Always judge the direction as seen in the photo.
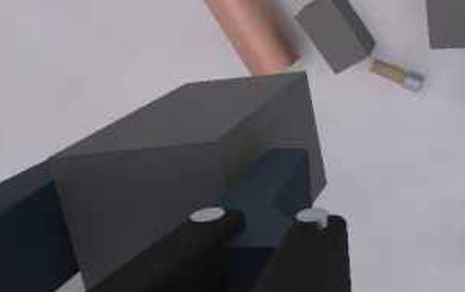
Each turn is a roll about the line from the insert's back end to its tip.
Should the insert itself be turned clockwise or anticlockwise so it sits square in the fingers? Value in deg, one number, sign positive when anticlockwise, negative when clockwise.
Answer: -6
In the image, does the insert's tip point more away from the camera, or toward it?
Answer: Away
